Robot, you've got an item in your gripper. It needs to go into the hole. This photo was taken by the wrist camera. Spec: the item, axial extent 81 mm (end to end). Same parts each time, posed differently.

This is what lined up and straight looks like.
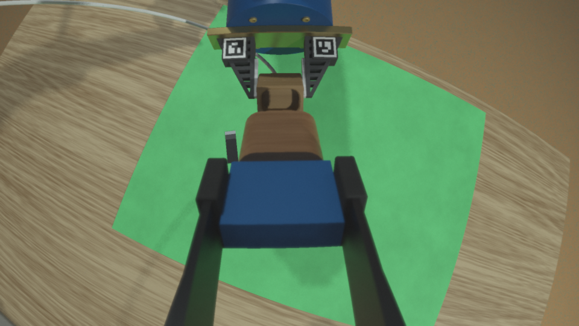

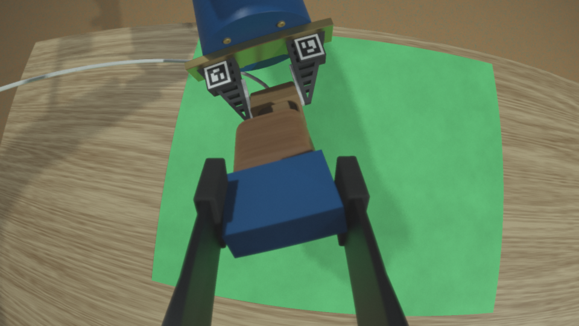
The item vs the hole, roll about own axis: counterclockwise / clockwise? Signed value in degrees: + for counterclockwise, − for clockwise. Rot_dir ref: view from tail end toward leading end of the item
-2
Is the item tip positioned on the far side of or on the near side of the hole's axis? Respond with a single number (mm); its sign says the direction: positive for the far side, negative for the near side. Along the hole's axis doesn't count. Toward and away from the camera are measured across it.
-1
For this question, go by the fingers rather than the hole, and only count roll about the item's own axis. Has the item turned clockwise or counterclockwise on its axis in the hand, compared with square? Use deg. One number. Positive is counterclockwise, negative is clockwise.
13
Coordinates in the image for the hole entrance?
[279, 117]
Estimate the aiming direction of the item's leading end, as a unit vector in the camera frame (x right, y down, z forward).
[-0.12, -0.56, 0.82]

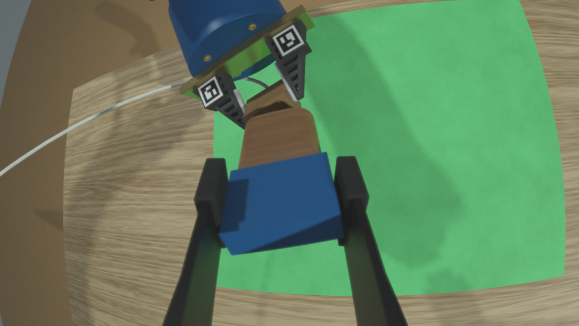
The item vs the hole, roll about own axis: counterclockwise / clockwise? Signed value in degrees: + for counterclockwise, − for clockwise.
-20
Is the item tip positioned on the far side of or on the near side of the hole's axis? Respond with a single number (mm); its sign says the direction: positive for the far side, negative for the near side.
-3
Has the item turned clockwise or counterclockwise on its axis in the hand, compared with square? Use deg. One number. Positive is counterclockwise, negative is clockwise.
13
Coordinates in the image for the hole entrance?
[273, 119]
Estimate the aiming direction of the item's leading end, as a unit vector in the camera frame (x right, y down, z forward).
[-0.03, -0.59, 0.81]

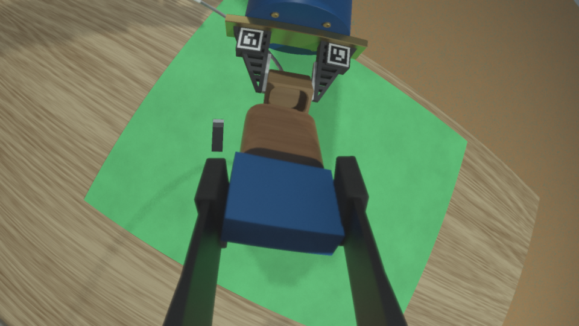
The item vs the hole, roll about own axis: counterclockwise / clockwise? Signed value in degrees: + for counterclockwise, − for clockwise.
-5
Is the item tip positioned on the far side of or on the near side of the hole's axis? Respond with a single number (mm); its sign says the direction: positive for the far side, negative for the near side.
-3
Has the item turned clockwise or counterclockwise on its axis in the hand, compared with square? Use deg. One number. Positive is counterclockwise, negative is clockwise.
-15
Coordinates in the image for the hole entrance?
[287, 101]
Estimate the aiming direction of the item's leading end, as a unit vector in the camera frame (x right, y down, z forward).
[-0.04, -0.63, 0.78]

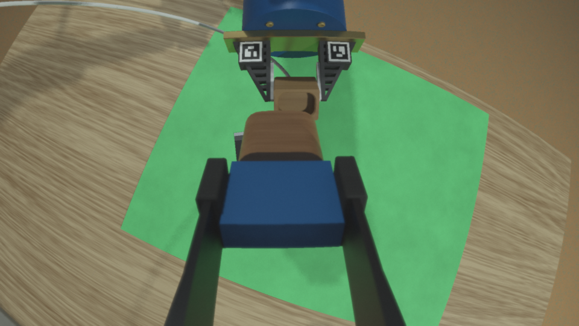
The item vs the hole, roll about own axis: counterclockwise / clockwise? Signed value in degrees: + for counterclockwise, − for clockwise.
-1
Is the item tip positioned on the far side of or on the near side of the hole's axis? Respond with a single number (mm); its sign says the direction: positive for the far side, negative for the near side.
-4
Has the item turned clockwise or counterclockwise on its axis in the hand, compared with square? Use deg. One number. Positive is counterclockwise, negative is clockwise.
-1
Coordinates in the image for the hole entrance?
[296, 105]
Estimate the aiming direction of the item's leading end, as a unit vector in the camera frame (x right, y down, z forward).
[-0.03, -0.59, 0.81]

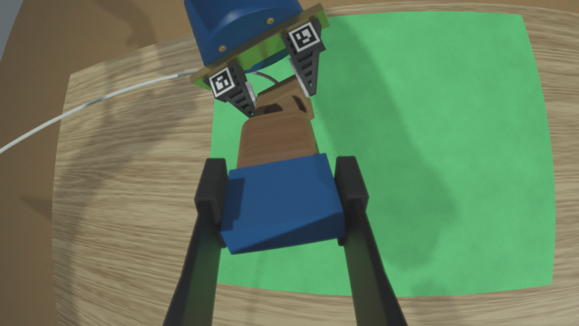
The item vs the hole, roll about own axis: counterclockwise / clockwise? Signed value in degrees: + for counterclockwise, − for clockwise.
-19
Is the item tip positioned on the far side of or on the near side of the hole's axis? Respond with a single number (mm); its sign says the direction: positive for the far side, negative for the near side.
1
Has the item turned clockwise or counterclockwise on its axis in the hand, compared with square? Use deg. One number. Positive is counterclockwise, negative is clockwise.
10
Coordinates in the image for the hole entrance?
[285, 113]
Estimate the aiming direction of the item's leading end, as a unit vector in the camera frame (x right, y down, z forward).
[-0.07, -0.57, 0.82]

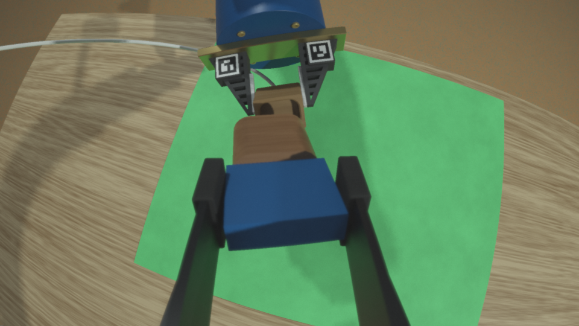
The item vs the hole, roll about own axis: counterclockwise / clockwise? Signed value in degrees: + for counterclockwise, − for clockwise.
-8
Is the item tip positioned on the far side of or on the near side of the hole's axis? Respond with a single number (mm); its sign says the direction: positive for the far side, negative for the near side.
2
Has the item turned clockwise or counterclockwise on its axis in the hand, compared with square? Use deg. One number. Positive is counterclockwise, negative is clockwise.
0
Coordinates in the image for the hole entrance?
[279, 114]
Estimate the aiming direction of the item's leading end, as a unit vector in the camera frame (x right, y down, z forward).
[-0.14, -0.54, 0.83]

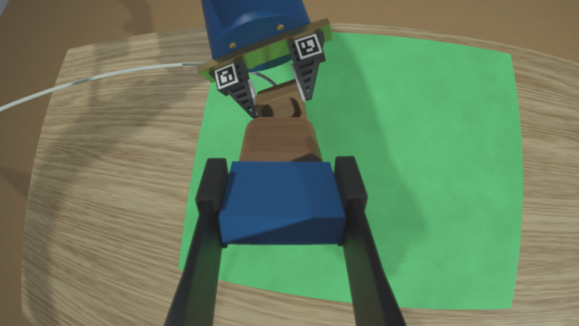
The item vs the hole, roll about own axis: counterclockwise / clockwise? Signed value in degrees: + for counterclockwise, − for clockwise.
-21
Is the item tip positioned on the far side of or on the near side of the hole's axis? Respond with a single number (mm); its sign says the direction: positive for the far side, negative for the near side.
-2
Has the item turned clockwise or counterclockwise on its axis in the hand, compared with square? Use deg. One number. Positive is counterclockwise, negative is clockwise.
-2
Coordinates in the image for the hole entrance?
[281, 113]
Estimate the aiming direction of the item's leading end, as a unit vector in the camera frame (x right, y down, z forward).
[-0.04, -0.52, 0.86]
